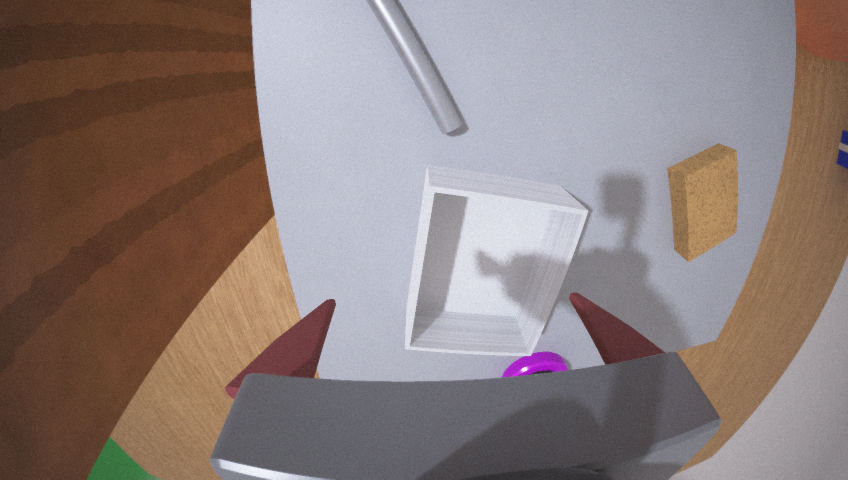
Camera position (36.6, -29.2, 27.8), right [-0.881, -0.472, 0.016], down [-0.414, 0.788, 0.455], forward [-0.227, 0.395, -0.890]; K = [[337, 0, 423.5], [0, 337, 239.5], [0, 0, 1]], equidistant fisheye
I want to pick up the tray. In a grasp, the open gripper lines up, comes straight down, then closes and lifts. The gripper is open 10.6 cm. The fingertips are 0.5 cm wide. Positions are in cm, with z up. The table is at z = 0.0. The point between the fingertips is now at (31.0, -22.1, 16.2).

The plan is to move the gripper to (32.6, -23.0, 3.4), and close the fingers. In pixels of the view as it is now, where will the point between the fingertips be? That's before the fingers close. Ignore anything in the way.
(426, 180)

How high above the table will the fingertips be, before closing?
3.4 cm

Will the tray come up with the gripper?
No

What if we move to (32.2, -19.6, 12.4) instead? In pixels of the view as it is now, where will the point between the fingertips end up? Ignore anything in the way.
(408, 284)

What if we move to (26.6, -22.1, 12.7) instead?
(515, 290)
